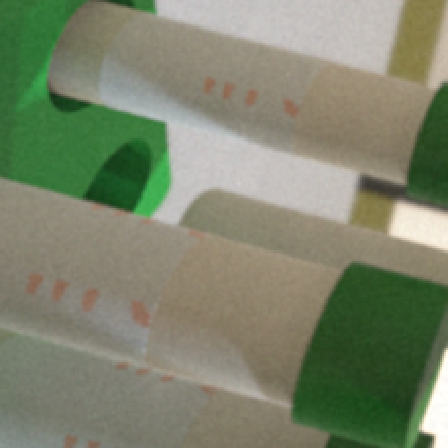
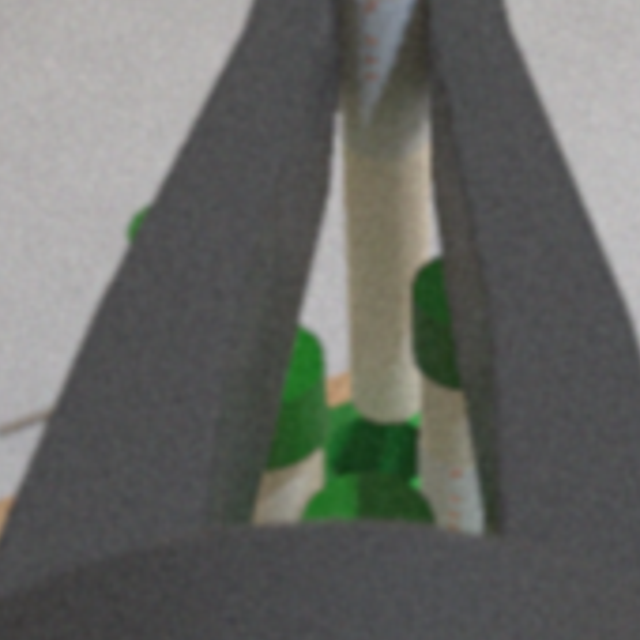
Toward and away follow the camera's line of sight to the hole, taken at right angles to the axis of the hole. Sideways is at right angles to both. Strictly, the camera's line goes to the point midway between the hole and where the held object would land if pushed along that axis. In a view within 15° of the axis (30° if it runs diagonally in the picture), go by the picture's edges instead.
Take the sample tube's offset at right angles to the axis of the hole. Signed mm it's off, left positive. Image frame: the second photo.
-1.9 mm

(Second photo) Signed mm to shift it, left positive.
1.9 mm

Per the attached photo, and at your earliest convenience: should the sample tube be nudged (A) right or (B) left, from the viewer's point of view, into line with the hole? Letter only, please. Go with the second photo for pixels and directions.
B
